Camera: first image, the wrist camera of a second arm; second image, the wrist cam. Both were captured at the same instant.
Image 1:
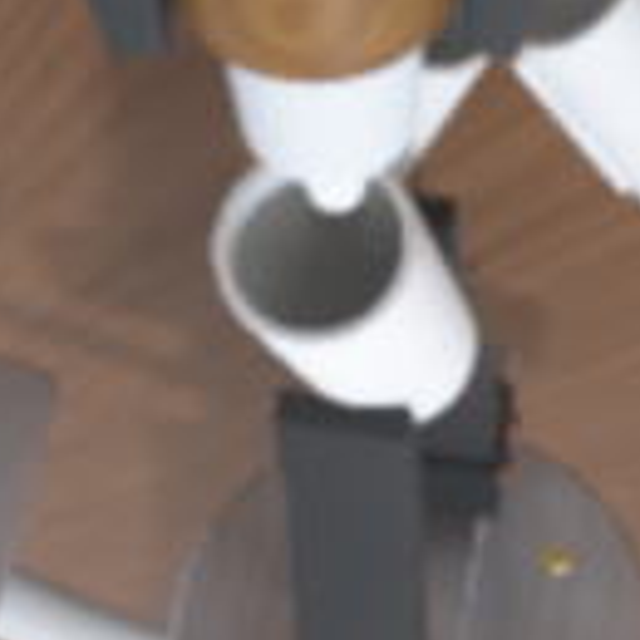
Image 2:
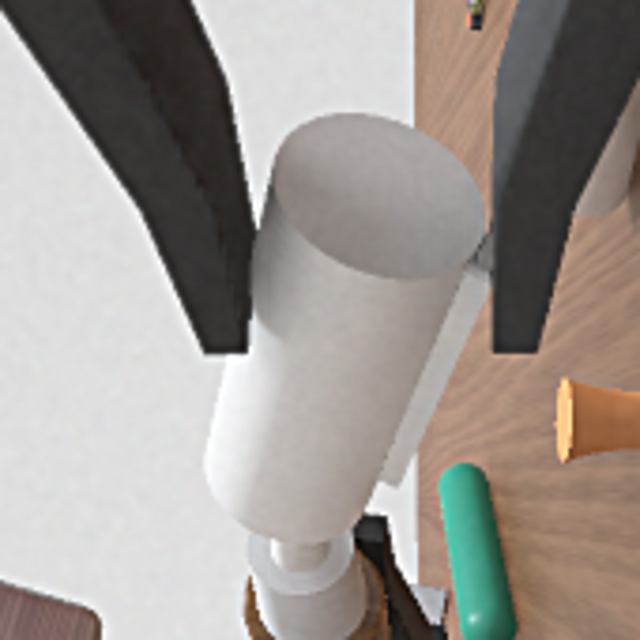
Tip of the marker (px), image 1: (335, 186)
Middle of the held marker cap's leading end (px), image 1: (315, 244)
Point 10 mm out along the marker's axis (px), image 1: (341, 250)
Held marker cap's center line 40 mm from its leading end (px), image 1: (389, 339)
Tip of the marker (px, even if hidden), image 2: (290, 505)
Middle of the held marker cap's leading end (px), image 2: (289, 473)
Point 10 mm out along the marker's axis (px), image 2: (279, 462)
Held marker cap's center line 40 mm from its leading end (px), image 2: (376, 208)
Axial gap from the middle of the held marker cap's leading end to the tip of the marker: 12.1 mm
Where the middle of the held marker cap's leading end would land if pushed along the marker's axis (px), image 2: (301, 525)
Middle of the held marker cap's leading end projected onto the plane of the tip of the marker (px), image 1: (306, 166)
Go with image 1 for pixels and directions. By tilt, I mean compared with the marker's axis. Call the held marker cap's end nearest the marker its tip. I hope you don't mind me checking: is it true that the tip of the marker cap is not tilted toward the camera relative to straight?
No
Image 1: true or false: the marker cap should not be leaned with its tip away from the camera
false
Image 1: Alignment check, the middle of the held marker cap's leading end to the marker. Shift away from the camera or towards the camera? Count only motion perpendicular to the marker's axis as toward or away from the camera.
Towards
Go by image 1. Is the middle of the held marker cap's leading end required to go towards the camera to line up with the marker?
Yes
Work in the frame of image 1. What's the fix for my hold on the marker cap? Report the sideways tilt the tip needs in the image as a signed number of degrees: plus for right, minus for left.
10°
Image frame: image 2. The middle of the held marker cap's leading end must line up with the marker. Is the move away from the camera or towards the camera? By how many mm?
Away, 3.0 mm
